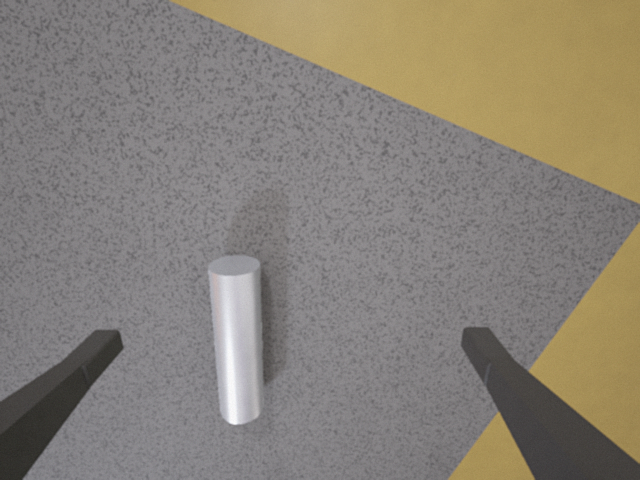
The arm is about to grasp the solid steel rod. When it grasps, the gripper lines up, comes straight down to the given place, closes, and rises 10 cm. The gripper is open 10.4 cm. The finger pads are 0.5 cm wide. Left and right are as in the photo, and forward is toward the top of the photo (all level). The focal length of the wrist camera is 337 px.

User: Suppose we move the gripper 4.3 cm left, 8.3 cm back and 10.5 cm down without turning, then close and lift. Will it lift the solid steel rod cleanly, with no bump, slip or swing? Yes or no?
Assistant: Yes

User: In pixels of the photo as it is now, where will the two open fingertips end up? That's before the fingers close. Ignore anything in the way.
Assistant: [169, 345] and [321, 344]

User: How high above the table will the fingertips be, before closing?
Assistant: 0.9 cm
